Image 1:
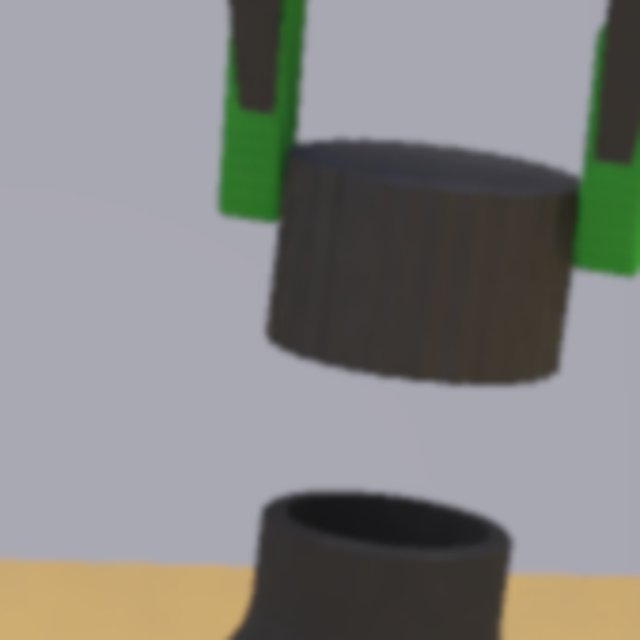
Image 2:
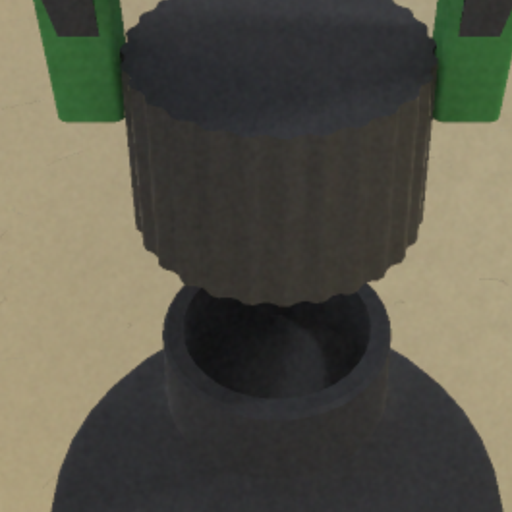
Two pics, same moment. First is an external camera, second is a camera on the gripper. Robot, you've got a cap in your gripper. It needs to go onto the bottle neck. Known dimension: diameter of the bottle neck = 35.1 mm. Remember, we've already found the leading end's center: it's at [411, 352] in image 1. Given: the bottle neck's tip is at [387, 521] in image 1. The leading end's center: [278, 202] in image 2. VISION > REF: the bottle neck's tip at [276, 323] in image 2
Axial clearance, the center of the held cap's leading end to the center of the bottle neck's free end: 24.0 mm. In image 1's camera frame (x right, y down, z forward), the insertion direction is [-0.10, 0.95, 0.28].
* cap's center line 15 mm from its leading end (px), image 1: [425, 244]
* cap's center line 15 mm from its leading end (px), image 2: [278, 114]
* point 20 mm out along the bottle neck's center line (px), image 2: [276, 223]
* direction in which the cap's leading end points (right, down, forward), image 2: [0.00, 0.85, 0.53]
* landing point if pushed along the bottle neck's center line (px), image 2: [278, 323]
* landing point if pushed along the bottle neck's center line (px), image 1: [389, 521]

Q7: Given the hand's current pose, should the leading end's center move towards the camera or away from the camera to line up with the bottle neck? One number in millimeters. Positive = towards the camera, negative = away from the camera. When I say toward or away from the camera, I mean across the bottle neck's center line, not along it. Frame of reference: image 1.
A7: 0.0
